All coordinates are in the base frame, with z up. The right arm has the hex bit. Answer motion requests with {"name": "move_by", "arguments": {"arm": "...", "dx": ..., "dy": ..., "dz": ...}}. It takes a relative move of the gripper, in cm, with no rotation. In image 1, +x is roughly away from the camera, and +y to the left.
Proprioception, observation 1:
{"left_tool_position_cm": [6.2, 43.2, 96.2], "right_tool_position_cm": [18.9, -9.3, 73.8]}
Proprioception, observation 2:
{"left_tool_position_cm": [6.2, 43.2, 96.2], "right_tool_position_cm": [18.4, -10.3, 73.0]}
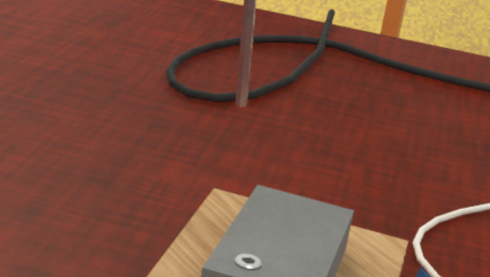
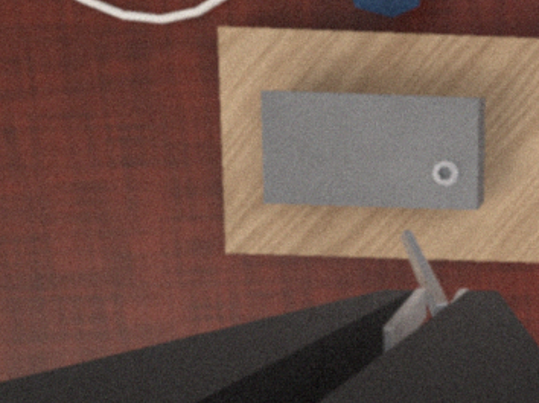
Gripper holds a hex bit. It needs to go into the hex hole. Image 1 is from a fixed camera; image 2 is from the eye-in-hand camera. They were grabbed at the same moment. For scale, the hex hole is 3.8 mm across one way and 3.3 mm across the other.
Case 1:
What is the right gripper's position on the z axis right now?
73.0 cm

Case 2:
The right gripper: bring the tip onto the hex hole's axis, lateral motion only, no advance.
{"name": "move_by", "arguments": {"arm": "right", "dx": -0.3, "dy": -0.8, "dz": 0.0}}

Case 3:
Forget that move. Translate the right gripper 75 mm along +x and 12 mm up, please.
{"name": "move_by", "arguments": {"arm": "right", "dx": 7.5, "dy": 0.0, "dz": 1.2}}
